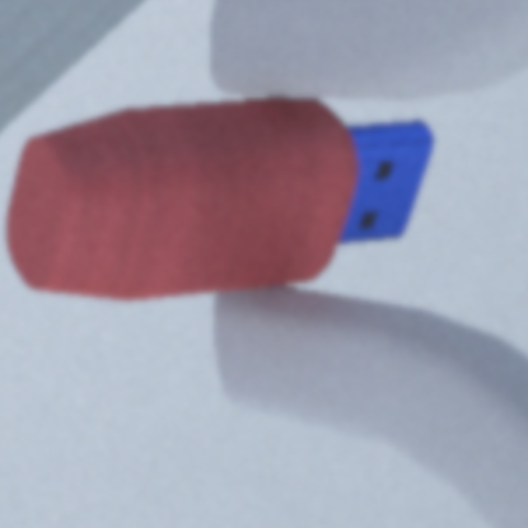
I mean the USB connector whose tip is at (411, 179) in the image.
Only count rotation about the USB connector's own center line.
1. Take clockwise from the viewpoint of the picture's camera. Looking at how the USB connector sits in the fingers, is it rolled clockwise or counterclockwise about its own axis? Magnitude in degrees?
clockwise, 31°

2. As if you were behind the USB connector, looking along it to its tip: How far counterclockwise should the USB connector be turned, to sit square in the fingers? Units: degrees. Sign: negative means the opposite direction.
31

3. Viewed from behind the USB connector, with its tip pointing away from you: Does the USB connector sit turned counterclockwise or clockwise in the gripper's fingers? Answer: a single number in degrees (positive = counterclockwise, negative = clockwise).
-31
